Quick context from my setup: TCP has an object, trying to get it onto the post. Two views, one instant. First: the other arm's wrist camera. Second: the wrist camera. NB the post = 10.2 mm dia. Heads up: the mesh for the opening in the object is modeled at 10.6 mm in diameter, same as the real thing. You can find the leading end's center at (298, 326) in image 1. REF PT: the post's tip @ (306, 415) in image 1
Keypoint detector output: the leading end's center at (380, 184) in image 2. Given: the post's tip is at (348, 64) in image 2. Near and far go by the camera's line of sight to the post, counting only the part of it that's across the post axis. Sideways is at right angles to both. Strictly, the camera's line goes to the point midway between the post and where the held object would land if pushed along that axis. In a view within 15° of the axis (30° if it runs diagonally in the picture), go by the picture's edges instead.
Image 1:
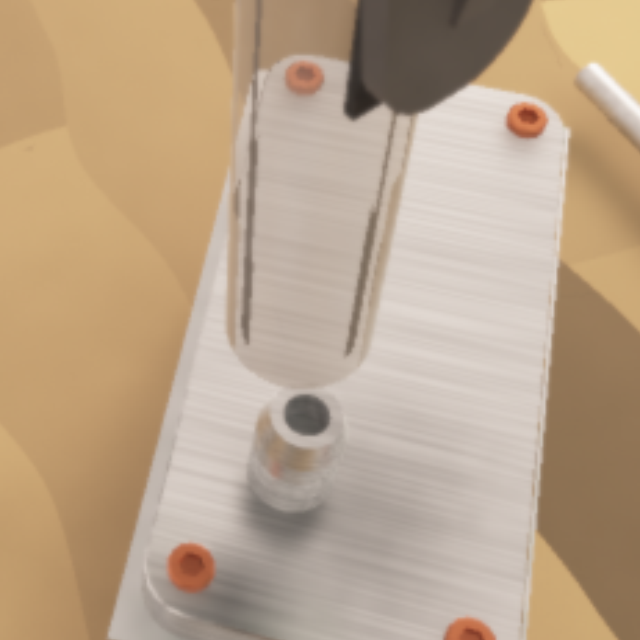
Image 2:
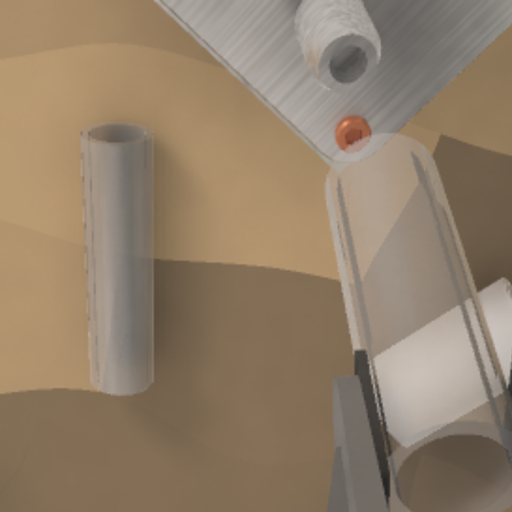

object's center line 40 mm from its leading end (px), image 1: (332, 33)
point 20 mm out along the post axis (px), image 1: (333, 326)
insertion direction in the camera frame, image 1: [0.06, 0.57, 0.82]
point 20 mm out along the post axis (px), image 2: (376, 130)
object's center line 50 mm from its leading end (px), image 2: (451, 465)
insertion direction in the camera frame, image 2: [-0.06, -0.70, 0.72]
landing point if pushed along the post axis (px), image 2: (346, 100)
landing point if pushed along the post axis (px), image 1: (270, 436)

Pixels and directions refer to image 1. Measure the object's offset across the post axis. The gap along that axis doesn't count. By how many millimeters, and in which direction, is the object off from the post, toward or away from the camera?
3.7 mm toward the camera

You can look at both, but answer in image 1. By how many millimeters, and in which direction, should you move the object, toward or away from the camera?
3.7 mm away from the camera

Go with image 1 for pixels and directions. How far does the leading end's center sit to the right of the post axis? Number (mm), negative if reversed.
-3.1

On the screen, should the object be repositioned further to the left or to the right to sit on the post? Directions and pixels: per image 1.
It should be repositioned further to the right.

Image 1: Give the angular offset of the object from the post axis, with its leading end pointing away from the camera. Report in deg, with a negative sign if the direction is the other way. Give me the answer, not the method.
-1

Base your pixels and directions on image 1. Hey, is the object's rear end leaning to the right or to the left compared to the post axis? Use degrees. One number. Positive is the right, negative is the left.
-4

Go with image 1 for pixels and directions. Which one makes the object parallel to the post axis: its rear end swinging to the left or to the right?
right

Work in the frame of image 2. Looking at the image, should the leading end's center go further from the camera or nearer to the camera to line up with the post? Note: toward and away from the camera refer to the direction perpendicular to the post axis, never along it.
nearer

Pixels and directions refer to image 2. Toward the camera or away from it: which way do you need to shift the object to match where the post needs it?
Toward
